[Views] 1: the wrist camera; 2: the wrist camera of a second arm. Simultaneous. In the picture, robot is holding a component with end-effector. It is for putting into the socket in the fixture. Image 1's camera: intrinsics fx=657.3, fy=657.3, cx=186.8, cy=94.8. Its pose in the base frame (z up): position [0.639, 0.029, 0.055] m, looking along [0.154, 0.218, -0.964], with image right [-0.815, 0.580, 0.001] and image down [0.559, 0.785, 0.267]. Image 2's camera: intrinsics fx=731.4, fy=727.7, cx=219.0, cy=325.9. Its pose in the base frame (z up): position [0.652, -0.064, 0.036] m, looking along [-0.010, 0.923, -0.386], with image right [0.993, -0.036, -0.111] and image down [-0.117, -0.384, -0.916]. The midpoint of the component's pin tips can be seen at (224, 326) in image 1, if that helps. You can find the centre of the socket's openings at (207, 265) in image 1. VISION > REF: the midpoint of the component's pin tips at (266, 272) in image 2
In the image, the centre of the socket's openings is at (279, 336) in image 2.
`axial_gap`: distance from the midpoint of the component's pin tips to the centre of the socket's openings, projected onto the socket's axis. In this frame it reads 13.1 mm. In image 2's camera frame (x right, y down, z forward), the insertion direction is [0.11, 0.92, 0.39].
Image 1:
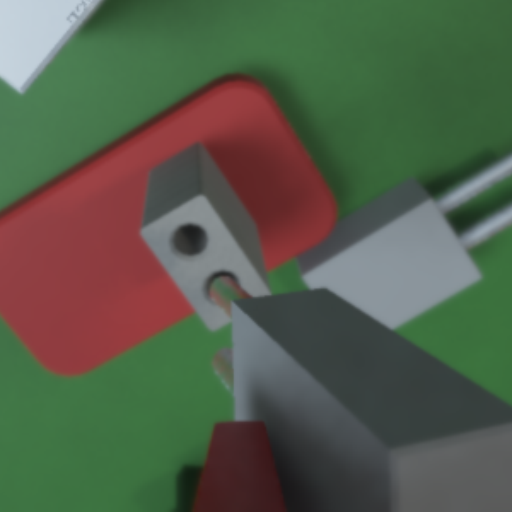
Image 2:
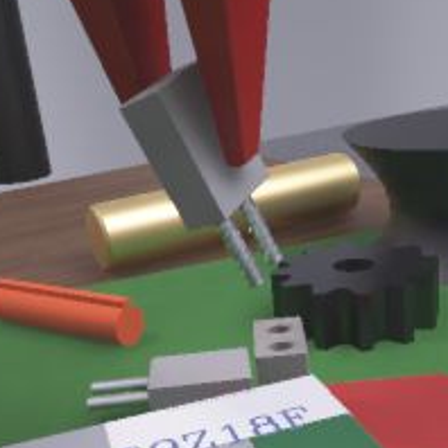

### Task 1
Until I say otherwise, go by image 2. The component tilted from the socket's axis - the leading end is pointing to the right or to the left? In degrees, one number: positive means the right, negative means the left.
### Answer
+21
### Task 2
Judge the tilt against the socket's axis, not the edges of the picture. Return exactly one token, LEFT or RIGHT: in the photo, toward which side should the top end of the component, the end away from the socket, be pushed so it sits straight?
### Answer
RIGHT
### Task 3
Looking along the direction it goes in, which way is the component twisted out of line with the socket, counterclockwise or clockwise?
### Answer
It's twisted 32° clockwise out of line.
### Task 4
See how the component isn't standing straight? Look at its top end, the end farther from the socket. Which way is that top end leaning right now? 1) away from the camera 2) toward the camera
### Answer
2
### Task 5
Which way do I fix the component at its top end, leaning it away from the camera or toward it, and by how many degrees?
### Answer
Away from the camera, 3°
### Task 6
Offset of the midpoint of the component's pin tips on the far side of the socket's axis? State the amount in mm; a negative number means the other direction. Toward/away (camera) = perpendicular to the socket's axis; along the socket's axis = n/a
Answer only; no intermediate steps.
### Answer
+0.7
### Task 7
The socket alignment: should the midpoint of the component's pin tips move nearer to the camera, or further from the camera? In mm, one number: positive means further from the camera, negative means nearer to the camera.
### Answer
-0.7
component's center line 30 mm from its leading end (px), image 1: (374, 488)
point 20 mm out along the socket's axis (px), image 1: (213, 367)
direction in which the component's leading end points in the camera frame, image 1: [-0.28, -0.03, 0.96]
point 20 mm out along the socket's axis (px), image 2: (270, 237)
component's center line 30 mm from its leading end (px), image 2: (190, 129)
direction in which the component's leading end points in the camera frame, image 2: [0.46, 0.80, 0.38]
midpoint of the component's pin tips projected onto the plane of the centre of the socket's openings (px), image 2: (272, 335)
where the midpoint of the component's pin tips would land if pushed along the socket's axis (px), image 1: (218, 264)
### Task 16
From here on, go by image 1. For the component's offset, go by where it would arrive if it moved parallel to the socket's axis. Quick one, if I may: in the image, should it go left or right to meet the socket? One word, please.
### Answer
left
